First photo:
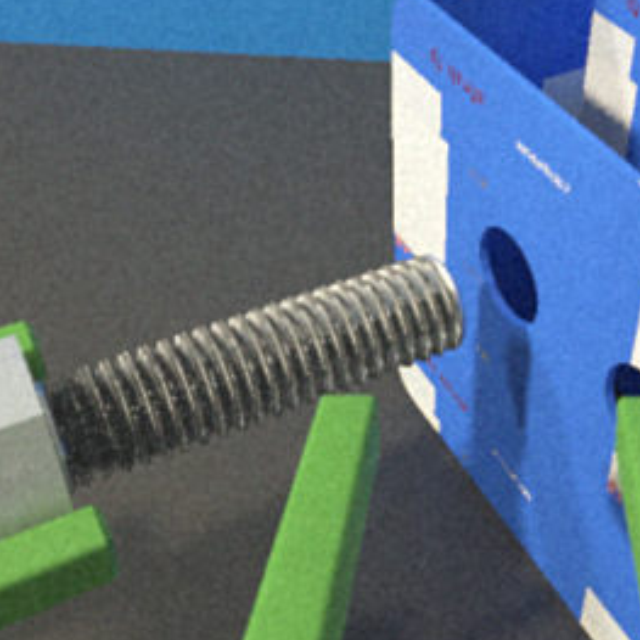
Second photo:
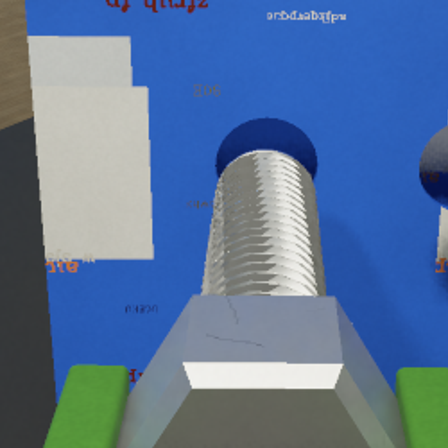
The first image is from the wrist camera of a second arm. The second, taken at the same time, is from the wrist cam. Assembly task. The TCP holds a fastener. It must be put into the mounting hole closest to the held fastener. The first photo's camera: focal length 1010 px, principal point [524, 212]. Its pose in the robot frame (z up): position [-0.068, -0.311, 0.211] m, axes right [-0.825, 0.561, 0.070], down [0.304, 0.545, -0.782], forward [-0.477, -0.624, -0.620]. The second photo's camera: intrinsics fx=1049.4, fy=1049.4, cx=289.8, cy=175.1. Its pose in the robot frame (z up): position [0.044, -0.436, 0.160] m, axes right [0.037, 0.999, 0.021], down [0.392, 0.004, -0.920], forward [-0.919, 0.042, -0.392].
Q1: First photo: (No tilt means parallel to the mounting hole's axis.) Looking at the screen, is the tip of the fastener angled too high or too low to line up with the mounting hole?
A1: Too low

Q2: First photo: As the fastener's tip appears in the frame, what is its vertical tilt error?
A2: Tip tilted down

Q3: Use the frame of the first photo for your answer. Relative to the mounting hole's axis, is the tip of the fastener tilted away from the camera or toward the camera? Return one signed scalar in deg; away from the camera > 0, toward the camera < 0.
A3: 1
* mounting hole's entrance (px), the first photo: [507, 276]
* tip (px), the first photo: [442, 300]
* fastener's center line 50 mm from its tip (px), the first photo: [183, 392]
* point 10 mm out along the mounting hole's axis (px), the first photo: [464, 293]
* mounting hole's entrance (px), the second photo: [266, 165]
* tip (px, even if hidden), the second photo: [265, 194]
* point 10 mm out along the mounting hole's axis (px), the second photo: [267, 185]
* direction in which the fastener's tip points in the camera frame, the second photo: [-0.02, -0.36, 0.93]
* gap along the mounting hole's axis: 14.8 mm
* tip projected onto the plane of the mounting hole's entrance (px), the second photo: [264, 165]
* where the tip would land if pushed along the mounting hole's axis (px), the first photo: [506, 274]
